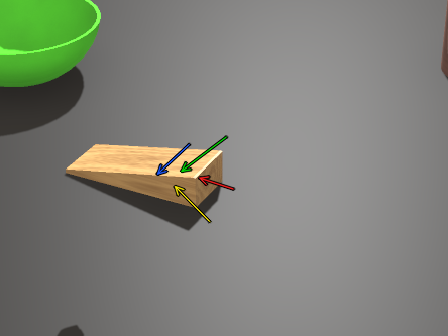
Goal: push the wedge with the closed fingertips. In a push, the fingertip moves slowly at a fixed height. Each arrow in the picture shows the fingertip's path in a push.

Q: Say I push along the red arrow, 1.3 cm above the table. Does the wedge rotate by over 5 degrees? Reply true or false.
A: false
